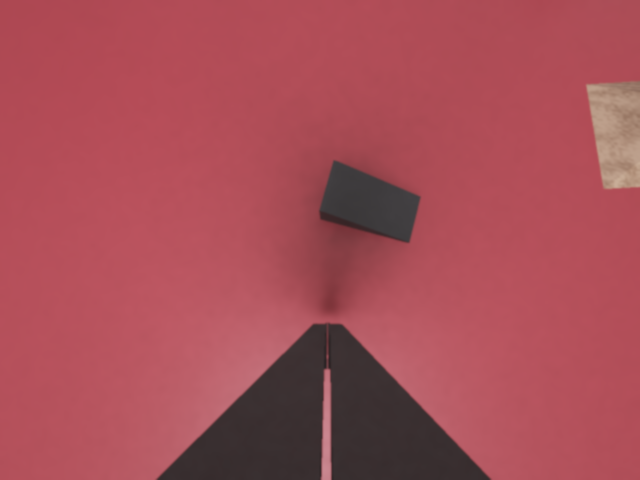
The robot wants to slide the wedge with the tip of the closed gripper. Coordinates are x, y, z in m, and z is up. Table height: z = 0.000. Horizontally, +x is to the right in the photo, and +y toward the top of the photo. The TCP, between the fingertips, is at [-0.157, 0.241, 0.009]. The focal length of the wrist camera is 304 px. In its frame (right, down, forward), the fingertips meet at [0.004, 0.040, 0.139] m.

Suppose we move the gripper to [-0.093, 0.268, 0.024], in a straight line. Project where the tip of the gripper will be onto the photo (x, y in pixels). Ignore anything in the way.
[484, 266]

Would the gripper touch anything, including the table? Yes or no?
No
